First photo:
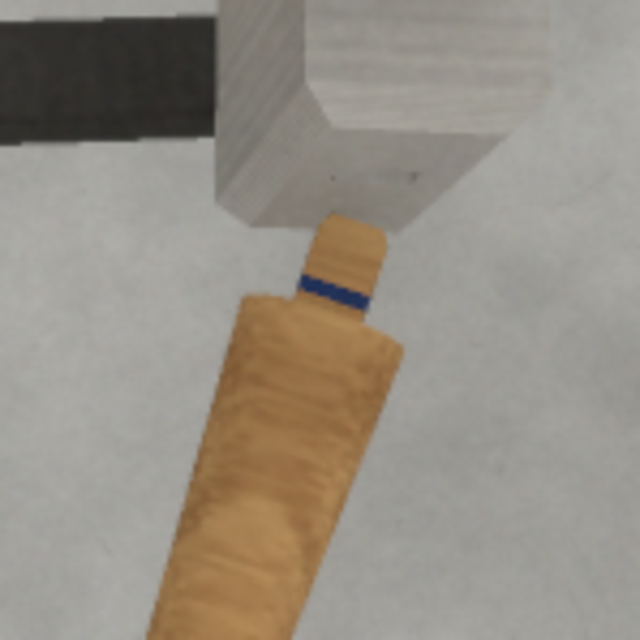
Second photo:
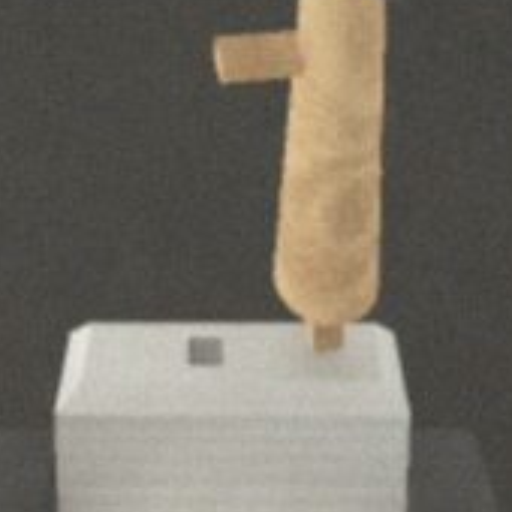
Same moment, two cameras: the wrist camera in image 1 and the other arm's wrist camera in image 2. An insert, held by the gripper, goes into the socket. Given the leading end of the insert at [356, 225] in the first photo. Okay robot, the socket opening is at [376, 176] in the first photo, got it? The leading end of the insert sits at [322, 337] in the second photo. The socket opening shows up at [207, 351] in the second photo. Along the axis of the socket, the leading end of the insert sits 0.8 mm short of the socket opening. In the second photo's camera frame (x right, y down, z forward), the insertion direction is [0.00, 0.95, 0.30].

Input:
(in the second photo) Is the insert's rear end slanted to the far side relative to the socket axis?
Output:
no

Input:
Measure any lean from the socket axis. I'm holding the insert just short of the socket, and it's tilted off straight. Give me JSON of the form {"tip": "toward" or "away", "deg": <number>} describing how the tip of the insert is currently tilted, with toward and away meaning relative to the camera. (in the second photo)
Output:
{"tip": "away", "deg": 19}

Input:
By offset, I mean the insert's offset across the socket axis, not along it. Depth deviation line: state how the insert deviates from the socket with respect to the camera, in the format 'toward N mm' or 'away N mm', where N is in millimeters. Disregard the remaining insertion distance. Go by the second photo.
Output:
away 1.3 mm

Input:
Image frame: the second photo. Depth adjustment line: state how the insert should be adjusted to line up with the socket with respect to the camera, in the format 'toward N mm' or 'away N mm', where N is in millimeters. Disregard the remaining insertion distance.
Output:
toward 1.3 mm

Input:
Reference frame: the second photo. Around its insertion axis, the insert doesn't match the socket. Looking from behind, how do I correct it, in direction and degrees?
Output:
Clockwise by 8°

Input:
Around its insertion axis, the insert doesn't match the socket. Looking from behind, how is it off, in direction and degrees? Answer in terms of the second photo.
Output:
Counter-clockwise by 8°

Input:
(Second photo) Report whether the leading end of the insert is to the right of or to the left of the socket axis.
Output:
right

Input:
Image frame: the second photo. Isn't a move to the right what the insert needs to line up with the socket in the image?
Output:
No
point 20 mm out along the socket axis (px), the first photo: [380, 501]
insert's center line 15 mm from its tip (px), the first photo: [284, 438]
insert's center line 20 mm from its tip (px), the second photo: [332, 158]
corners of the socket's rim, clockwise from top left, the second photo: [189, 336], [225, 336], [225, 365], [187, 365]
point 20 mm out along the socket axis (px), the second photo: [205, 131]
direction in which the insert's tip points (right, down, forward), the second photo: [-0.01, 0.81, 0.59]
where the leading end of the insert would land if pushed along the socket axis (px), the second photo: [322, 345]
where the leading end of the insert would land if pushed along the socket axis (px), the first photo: [356, 214]
